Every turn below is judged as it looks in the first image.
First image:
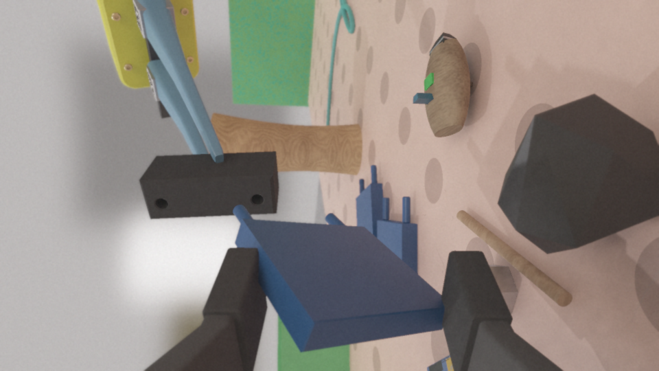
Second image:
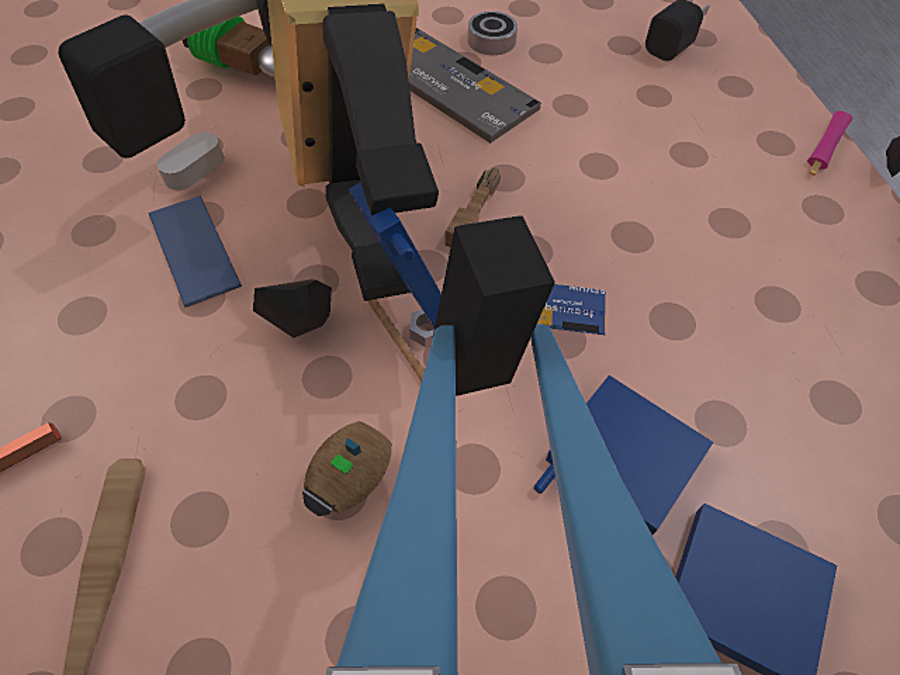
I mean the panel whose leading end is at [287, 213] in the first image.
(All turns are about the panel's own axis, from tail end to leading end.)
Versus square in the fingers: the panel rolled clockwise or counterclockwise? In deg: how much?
Clockwise, 23.5°
